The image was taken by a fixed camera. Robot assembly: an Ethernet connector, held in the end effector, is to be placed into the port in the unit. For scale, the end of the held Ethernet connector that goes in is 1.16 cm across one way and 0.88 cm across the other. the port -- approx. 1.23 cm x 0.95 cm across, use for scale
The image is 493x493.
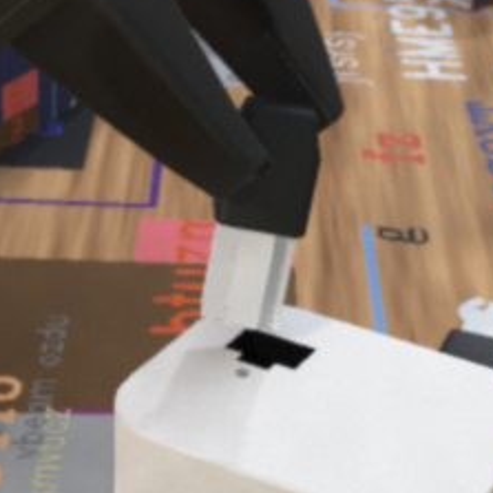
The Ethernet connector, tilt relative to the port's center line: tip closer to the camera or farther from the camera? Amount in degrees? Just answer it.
16 degrees closer

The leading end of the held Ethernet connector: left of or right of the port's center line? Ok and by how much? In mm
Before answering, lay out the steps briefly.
Tip at (238,317), port at (270,348)
Gap along the axis ≈ 3.7 mm
Pushed straight in, it lands at (237,338)
Its miss has a component of 33.5 px left
Scale that way ≈ 6.6 px/mm
Offset = 33.5 / 6.6 = 5.1 mm
Answer: 5.1 mm left

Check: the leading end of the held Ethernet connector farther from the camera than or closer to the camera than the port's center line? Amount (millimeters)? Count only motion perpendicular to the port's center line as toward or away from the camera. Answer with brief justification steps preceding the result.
Tip at (238,317), port at (270,348)
Gap along the axis ≈ 3.7 mm
Pushed straight in, it lands at (237,338)
Its miss has a component of 8.3 px farther from the camera
Scale that way ≈ 3.43 px/mm
Offset = 8.3 / 3.43 = 2.4 mm
Answer: 2.4 mm farther

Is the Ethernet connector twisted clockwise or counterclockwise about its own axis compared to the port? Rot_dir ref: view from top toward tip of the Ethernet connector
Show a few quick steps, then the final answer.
Across its tip, its midline runs from (200,311) to (276,323)
Matched to the port, that would run from (205,307) to (272,328)
So it's rolled about 31° counterclockwise
Answer: counterclockwise

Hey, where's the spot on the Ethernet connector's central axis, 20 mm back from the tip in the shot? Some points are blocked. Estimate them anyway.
(264,190)

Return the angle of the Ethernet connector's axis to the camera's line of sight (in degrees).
75

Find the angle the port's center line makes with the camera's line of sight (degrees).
58

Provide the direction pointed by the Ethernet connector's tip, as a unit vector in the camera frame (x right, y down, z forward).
[-0.21, 0.96, 0.19]

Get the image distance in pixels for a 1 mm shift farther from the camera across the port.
3.5
